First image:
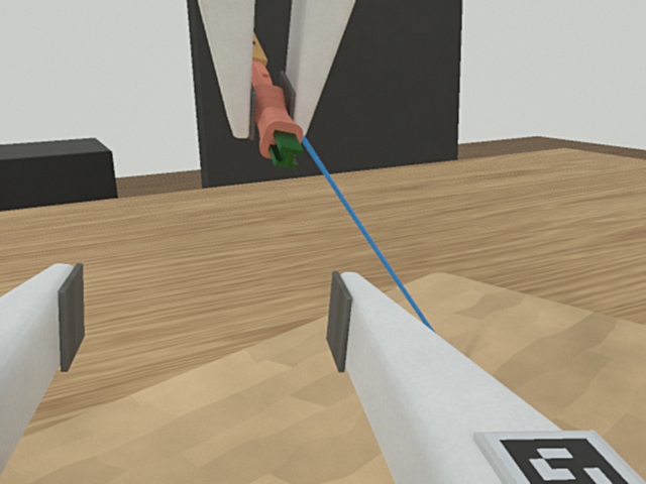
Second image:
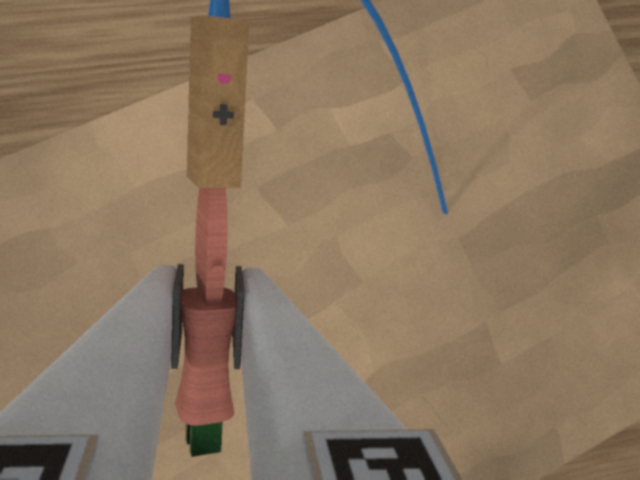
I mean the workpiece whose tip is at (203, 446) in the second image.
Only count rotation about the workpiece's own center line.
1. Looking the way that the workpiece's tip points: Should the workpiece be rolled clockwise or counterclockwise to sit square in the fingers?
clockwise

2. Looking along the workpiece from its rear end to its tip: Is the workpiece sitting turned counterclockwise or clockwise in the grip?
counterclockwise

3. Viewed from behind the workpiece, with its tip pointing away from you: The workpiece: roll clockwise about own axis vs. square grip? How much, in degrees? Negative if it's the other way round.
-13.6
